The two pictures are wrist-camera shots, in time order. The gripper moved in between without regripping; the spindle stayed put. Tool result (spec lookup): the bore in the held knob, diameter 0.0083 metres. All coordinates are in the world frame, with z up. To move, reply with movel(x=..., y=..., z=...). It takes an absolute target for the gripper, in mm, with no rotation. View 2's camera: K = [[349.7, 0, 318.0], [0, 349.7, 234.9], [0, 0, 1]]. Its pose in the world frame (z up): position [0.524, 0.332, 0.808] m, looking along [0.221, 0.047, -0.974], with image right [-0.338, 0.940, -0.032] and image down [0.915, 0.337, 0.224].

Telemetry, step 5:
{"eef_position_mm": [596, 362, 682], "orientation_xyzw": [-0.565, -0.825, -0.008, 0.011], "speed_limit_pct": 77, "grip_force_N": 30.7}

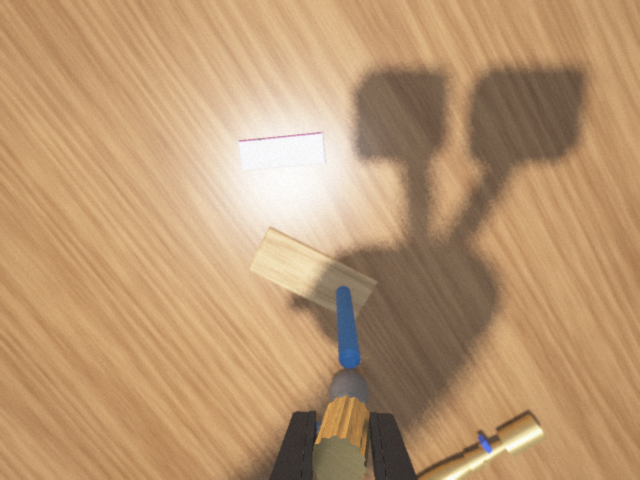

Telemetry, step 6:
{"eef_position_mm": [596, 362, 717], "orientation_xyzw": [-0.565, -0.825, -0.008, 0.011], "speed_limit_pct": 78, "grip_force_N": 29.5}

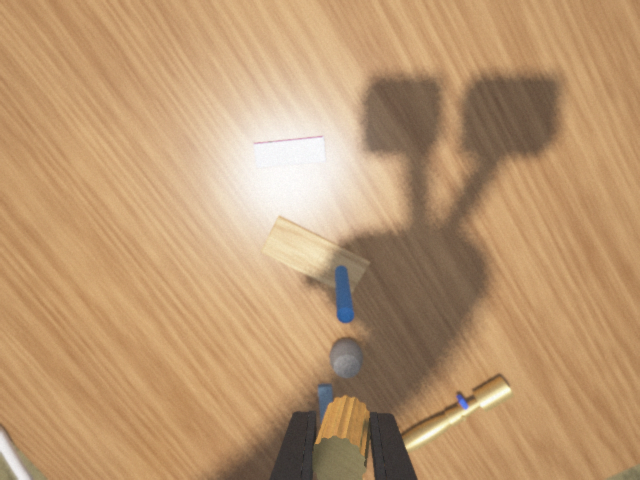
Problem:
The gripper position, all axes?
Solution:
[596, 362, 717]

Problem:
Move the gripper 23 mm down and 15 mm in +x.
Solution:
movel(x=611, y=362, z=694)
